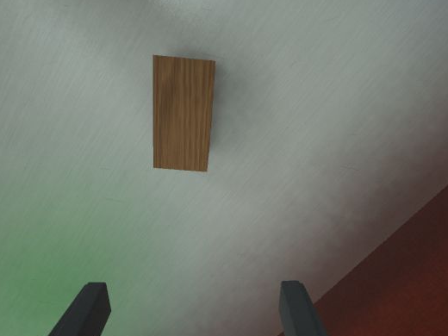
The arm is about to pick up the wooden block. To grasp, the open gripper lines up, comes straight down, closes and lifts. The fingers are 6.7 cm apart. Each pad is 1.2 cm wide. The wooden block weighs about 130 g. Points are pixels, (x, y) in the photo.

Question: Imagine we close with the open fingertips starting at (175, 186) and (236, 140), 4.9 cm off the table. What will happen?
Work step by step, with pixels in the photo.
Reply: Way in: clear.
The fingers overlap it by 0.6 cm from their tips.
They meet a corner or a slope.
That's too steep for friction to hold.
Answer: It slips out as the fingers close.
